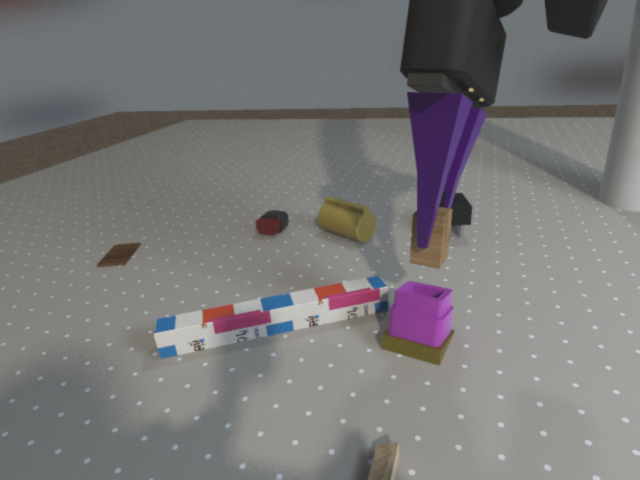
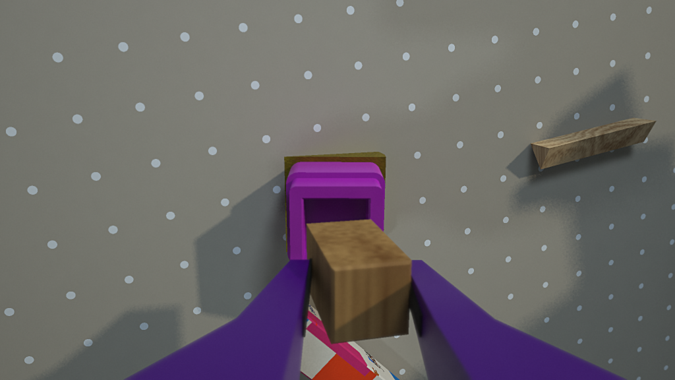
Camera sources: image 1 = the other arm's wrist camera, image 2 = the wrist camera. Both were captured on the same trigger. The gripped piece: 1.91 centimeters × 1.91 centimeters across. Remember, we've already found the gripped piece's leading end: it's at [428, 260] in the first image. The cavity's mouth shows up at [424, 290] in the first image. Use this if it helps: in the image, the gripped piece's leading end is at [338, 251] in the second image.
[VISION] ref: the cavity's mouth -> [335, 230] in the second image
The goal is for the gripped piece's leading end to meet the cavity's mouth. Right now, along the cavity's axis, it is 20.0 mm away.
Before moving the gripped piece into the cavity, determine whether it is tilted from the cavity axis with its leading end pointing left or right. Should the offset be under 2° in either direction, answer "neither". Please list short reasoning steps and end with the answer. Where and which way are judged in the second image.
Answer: Leading end at [338, 251]
30 mm back along its center line: [367, 296]
If it were straight, that would be at [340, 299]
The difference has a component of 27.5 px right
At about 4.22 px/mm, that's 27.5 / 4.22 = 6.5 mm
Its rear end leans asin(6.5 / 30) = 13° that way, so its leading end points left
Answer: Left
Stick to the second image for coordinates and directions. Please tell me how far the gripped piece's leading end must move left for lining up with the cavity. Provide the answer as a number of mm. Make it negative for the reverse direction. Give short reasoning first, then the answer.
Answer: Leading end at [338, 251], cavity at [335, 230]
Gap along the axis ≈ 20.0 mm
Pushed straight in, it lands at [337, 229]
Its miss has a component of 1.6 px right
Scale that way ≈ 3.01 px/mm
Offset = 1.6 / 3.01 = 0.5 mm
Answer: 0.5
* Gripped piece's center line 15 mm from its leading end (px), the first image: [430, 238]
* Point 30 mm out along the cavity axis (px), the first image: [430, 245]
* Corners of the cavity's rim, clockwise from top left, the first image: [403, 290], [413, 283], [445, 289], [436, 297]
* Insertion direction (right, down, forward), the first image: [-0.07, 0.98, 0.19]
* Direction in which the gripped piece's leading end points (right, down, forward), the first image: [0.02, 0.92, 0.38]
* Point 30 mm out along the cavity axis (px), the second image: [337, 267]
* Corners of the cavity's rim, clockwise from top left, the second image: [303, 199], [368, 199], [367, 260], [303, 260]
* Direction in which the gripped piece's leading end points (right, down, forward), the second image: [-0.23, -0.24, 0.94]
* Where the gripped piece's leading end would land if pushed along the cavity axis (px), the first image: [425, 290]
